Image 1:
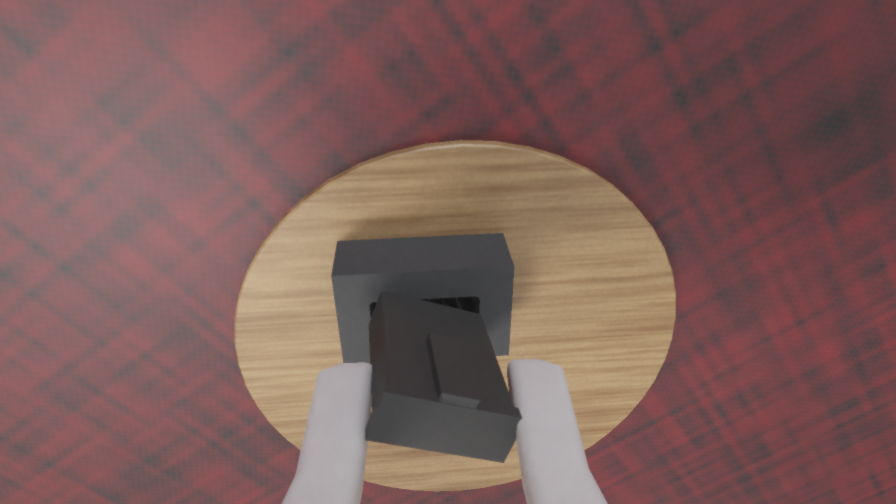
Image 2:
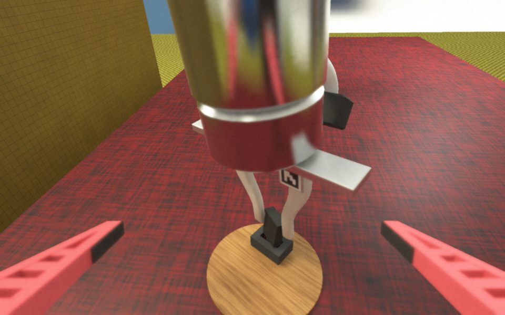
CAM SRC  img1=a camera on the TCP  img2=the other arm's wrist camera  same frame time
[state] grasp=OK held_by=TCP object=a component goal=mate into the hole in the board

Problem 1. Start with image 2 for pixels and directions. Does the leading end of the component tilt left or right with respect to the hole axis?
left

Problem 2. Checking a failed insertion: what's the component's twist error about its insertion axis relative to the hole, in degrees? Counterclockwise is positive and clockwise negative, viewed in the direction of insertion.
-22°

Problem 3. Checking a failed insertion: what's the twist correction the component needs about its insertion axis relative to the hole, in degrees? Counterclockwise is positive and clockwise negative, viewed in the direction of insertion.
22°

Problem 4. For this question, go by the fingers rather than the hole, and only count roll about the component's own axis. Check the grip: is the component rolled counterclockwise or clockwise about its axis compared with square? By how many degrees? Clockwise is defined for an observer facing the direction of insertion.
clockwise, 21°

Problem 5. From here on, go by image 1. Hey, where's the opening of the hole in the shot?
(425, 318)

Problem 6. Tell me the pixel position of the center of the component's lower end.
(425, 320)

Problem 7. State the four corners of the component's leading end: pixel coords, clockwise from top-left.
(381, 289), (482, 313), (466, 348), (367, 326)

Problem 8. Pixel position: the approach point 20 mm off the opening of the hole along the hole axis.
(432, 406)

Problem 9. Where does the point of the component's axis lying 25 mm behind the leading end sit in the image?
(447, 427)

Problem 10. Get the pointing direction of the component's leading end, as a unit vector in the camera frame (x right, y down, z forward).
[-0.15, -0.45, 0.88]

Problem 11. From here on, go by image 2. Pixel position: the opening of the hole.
(271, 238)

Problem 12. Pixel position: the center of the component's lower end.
(271, 238)

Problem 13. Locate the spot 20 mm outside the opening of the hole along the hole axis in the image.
(271, 221)

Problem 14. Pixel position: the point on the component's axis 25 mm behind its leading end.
(275, 216)

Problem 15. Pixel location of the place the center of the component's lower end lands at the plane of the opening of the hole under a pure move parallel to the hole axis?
(271, 238)

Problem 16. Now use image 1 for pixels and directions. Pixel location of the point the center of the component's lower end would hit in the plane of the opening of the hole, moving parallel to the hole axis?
(425, 317)
